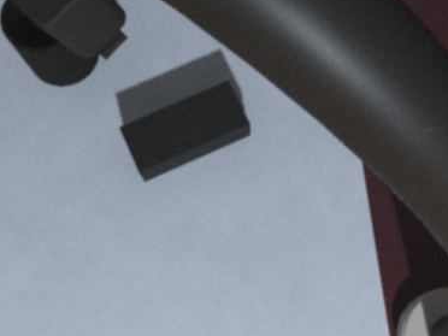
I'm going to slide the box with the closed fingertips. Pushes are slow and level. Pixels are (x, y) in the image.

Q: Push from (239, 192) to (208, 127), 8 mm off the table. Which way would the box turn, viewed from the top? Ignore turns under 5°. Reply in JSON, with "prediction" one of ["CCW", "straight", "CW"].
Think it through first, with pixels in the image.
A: In the image, it goes mostly up.
The center of mass is at (186, 131).
The push's line passes right of the center of mass.
Pushing up, right of the center of mass, turns it counterclockwise.
Answer: {"prediction": "CCW"}
